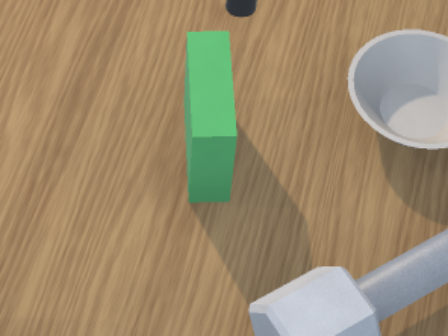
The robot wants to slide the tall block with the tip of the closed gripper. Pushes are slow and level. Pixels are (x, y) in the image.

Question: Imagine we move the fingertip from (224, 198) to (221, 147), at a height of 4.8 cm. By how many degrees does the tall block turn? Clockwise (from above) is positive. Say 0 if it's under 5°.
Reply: 0
